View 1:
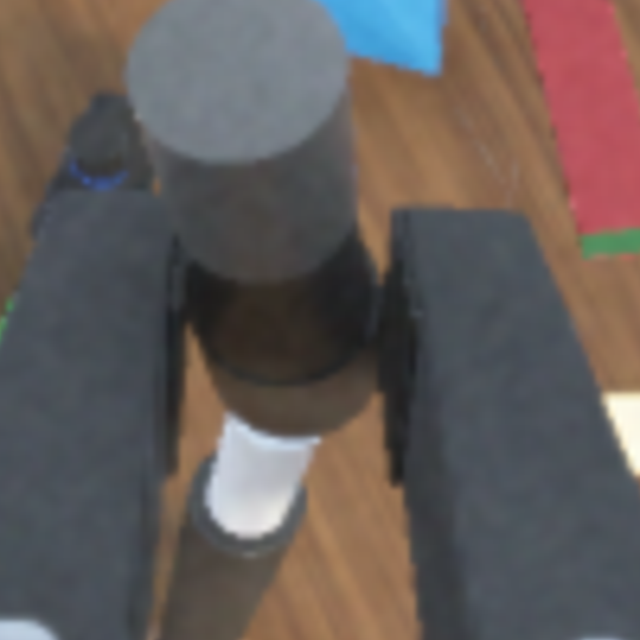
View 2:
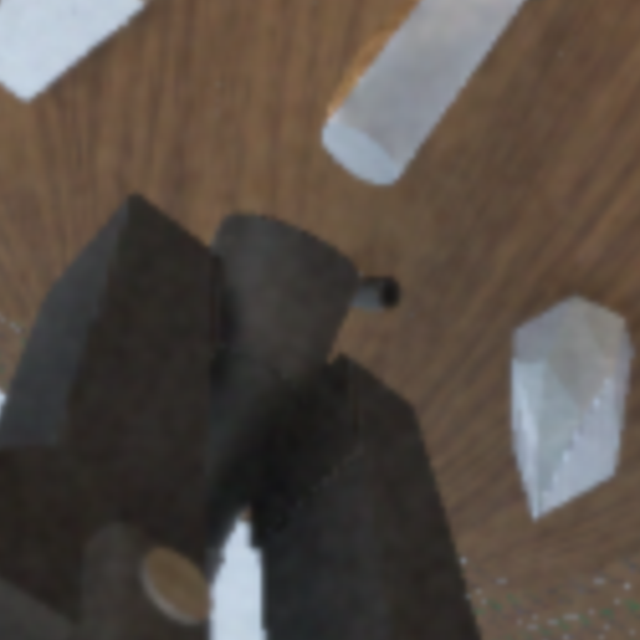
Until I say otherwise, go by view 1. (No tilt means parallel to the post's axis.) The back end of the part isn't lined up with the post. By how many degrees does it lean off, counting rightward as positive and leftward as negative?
-10.8°
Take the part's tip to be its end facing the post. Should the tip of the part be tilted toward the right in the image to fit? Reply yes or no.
no
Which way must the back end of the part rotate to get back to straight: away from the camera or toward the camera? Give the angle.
Away from the camera, 4.0°
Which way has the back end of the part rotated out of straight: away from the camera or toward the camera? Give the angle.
Toward the camera, 4.0°
